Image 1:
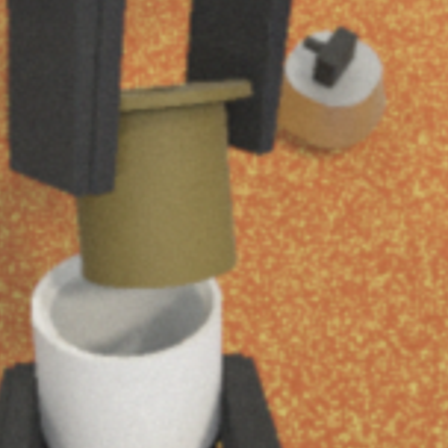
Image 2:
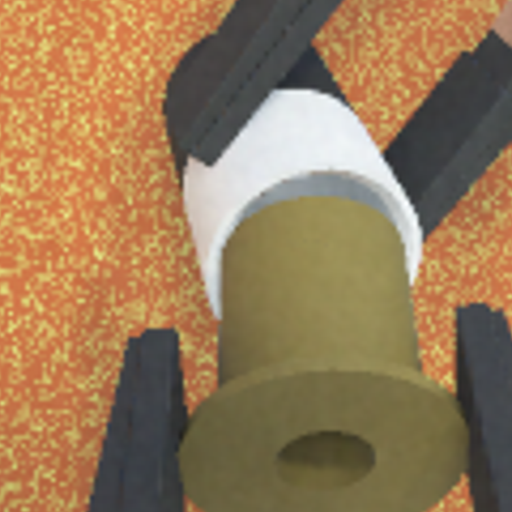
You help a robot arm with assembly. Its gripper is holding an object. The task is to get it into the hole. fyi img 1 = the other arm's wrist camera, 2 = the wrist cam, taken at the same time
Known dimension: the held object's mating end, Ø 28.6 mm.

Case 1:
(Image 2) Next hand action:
Tilt the object's rear end 15° right and 13° towards the camera, pivoting on its leading end. Shift the object 7.1 mm away from the camera. Then slide it straight in.
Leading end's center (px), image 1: (159, 266)
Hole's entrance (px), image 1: (126, 297)
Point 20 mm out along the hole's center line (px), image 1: (123, 205)
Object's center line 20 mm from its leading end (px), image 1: (150, 157)
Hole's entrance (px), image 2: (315, 262)
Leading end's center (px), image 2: (313, 260)
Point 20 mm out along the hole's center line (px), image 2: (347, 339)
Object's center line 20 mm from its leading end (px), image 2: (320, 377)
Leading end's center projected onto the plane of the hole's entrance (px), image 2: (300, 228)
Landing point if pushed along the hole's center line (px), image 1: (160, 307)
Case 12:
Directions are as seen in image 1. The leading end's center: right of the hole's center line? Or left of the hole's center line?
Right
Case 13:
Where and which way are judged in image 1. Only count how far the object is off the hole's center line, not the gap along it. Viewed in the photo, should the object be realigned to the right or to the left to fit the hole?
Left
